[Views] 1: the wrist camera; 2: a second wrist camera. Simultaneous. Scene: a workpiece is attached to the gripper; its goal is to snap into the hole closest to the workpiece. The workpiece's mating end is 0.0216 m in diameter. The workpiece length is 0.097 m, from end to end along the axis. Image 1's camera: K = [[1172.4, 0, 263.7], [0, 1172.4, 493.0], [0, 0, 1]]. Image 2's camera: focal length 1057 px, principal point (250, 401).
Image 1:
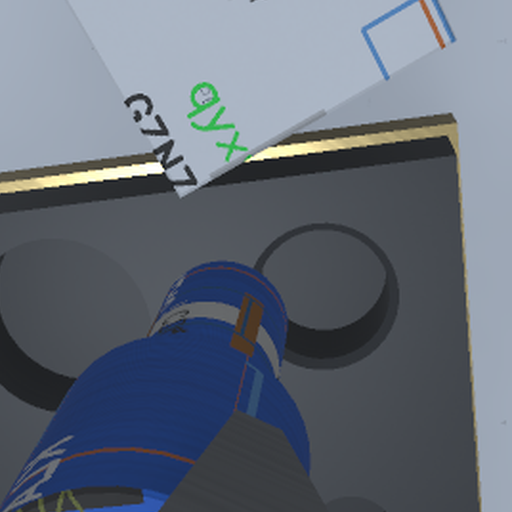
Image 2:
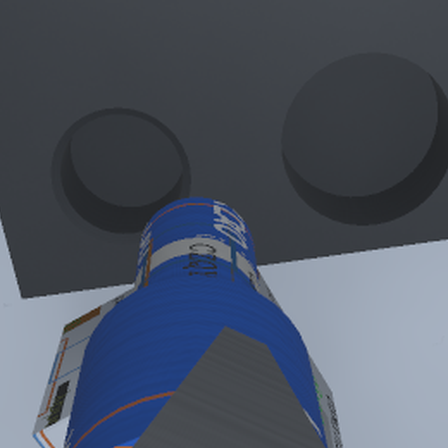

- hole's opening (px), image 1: (322, 298)
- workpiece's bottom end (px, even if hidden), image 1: (225, 319)
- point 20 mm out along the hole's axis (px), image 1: (321, 332)
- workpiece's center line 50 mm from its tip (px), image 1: (187, 439)
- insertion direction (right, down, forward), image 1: [0.06, -0.45, 0.89]
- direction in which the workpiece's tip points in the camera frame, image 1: [0.07, -0.45, 0.89]
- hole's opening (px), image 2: (121, 178)
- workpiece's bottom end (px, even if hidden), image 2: (197, 248)
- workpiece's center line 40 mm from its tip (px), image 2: (196, 338)
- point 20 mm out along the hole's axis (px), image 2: (113, 209)
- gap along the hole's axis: 28.9 mm
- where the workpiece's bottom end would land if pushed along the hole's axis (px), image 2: (199, 200)
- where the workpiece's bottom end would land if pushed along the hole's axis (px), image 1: (238, 272)
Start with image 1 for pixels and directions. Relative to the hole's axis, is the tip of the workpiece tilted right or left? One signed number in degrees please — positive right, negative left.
0.9
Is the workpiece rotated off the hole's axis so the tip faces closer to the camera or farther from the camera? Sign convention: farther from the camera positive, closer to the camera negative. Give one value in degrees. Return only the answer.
-0.5
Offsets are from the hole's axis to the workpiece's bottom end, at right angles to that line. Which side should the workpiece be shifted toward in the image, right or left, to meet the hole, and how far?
Right, 17.0 mm
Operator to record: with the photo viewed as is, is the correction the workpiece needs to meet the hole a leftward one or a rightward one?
Rightward
